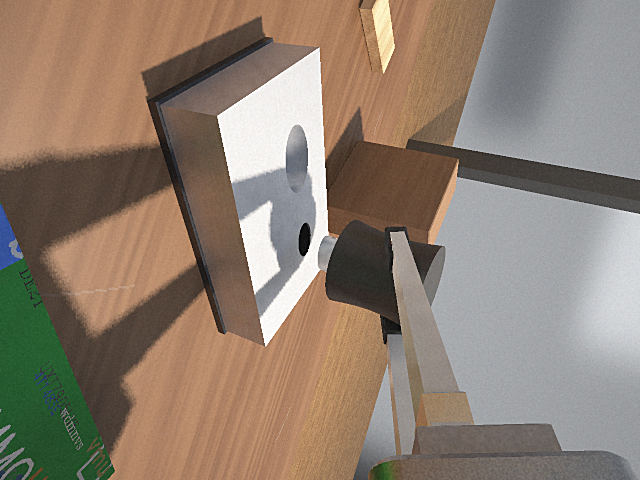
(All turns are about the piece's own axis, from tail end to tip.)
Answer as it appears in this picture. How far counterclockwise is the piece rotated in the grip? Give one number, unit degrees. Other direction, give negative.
-16

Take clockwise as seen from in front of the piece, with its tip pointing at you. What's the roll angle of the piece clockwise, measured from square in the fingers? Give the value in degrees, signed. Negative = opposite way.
-16

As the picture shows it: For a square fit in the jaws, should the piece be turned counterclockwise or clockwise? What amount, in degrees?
counterclockwise, 16°
